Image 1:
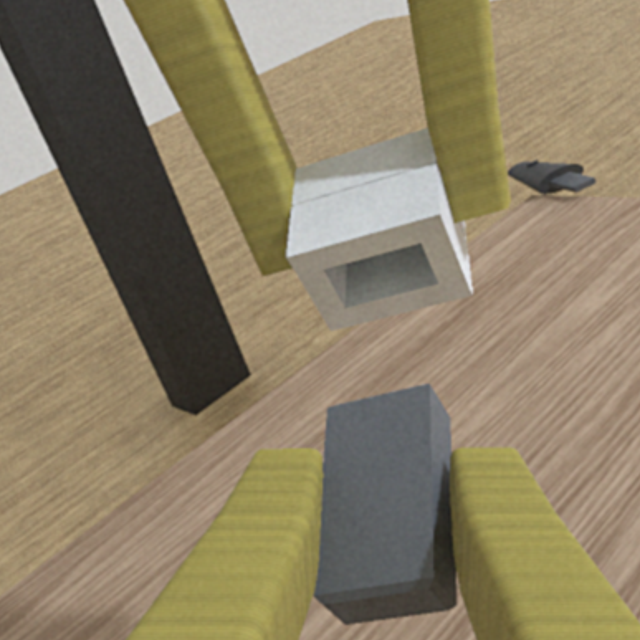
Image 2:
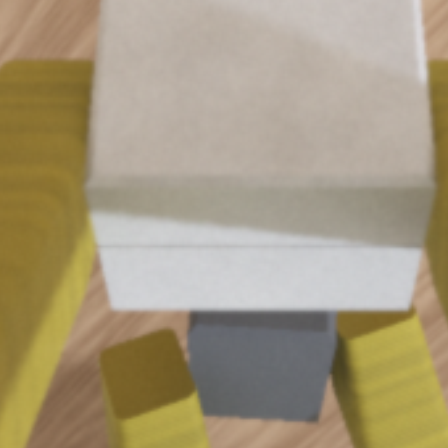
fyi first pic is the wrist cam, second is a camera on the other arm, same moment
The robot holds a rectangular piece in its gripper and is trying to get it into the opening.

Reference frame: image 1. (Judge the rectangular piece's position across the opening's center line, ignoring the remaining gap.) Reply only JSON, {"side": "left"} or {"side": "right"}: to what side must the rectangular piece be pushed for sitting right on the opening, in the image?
{"side": "left"}

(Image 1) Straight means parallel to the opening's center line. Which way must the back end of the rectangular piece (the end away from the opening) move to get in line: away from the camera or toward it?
Toward it

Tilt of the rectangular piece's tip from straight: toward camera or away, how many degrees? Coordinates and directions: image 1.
Toward, 2°

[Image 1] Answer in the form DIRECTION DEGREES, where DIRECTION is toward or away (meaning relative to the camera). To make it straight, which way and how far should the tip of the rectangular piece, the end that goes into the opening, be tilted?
away 2

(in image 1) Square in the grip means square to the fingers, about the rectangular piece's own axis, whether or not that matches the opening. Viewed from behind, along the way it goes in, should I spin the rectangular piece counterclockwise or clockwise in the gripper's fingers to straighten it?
clockwise

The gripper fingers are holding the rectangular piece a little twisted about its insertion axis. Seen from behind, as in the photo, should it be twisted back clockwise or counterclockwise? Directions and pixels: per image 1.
Clockwise

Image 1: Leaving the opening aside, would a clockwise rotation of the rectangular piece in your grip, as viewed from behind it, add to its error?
No

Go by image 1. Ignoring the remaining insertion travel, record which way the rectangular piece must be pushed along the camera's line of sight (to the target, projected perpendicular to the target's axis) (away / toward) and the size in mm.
Toward, 1.7 mm

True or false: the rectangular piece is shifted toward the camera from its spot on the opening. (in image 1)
False

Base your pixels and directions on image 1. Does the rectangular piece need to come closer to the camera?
Yes.

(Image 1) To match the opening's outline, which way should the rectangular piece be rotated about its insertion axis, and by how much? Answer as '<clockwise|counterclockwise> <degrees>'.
clockwise 3

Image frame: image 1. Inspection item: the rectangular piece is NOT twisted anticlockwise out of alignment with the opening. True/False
False
